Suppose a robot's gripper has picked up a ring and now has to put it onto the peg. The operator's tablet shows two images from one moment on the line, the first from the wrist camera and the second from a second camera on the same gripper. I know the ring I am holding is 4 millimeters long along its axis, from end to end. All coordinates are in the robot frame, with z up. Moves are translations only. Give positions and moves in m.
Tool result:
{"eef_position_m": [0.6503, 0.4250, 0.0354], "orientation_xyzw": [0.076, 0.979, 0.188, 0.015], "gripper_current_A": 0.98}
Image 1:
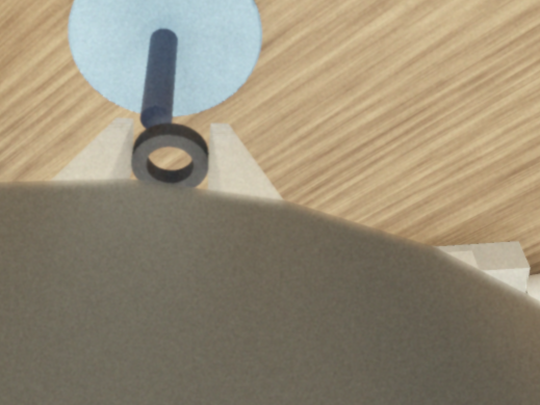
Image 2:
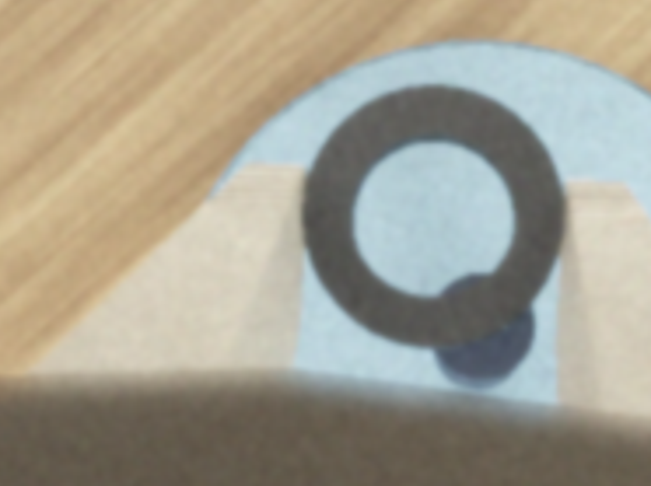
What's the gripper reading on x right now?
0.6503 m
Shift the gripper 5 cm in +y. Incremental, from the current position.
[0.0000, 0.0500, 0.0000]
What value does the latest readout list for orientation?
[0.076, 0.979, 0.188, 0.015]
